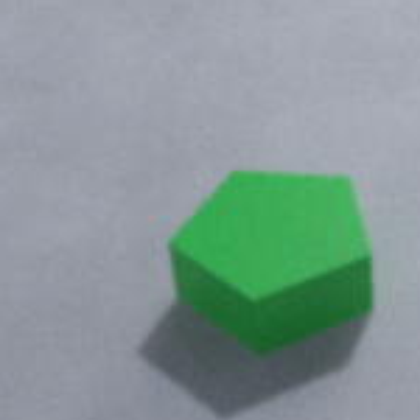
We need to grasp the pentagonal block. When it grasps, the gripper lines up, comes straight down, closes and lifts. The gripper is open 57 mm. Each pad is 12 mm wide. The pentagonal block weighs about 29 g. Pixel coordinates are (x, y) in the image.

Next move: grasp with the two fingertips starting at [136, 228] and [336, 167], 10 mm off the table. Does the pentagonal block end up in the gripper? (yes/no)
no
